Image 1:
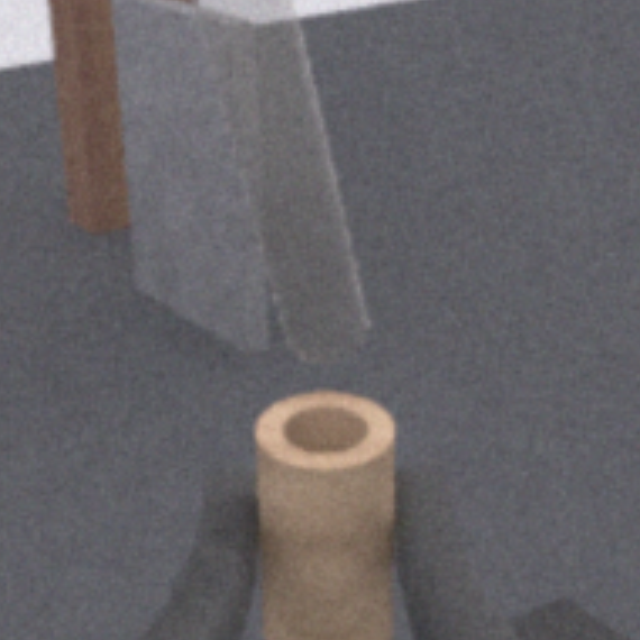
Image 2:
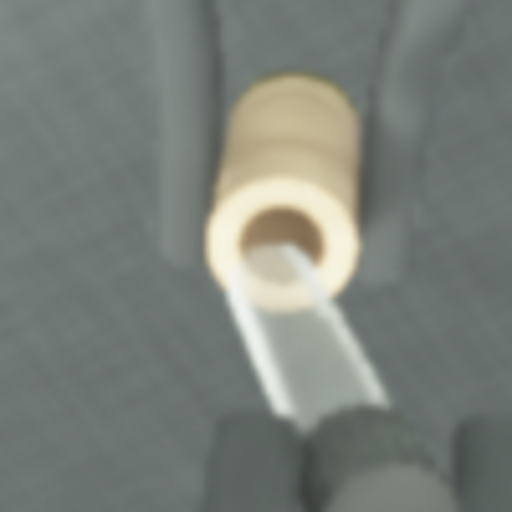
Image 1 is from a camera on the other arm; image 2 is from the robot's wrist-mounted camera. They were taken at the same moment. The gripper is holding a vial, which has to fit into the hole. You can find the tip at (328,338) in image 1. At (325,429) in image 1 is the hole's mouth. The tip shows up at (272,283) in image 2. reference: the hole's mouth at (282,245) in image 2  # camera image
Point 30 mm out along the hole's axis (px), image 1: (322,183)
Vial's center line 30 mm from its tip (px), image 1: (268,100)
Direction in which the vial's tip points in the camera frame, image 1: [0.21, 0.78, 0.60]
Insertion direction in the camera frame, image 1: [0.02, 0.89, 0.45]
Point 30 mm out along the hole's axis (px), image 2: (266,388)
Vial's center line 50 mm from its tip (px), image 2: (362,471)
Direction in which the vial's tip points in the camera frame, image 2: [-0.19, -0.22, 0.96]
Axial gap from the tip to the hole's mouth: 12.9 mm
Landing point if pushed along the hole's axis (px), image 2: (278,227)
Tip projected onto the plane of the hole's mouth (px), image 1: (330,440)
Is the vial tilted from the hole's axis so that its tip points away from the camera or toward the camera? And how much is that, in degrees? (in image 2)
Away, 11°
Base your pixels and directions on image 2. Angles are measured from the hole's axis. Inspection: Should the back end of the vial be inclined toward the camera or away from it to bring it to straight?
The back end should be inclined 11° away from the camera.
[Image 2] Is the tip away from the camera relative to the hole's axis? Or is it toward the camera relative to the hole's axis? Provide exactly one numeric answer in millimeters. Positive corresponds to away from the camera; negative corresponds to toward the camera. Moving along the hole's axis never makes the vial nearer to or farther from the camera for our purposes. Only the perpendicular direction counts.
-2.1
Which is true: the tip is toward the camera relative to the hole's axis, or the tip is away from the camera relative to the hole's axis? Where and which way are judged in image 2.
Toward
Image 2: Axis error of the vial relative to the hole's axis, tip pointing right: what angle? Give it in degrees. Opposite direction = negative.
-10
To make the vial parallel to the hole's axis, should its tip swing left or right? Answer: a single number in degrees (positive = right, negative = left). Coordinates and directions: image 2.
10
